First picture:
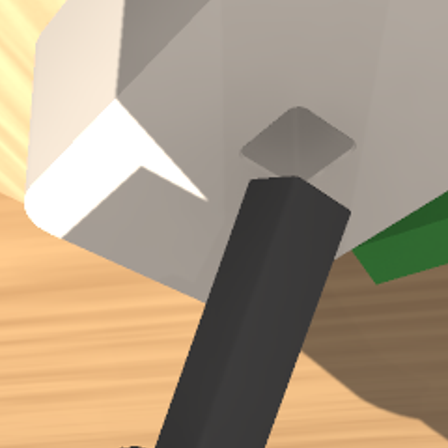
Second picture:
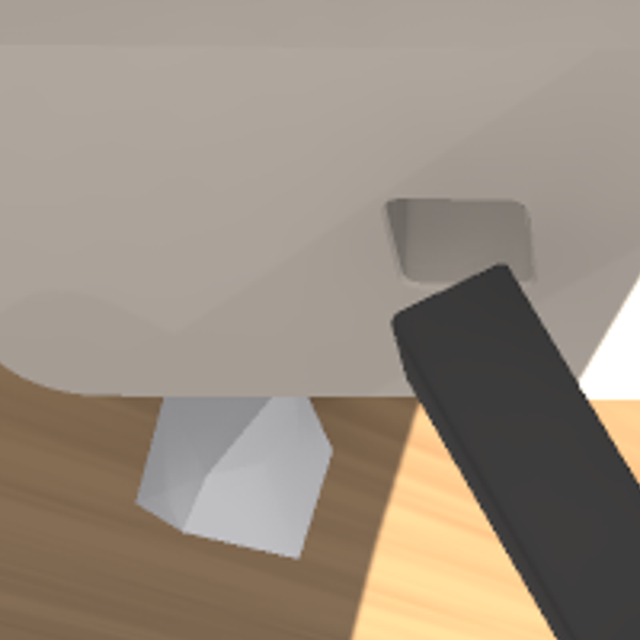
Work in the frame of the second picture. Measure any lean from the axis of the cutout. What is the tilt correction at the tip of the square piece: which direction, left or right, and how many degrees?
Right, 29°
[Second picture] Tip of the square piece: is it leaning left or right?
Left.
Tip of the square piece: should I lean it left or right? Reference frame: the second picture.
Right.
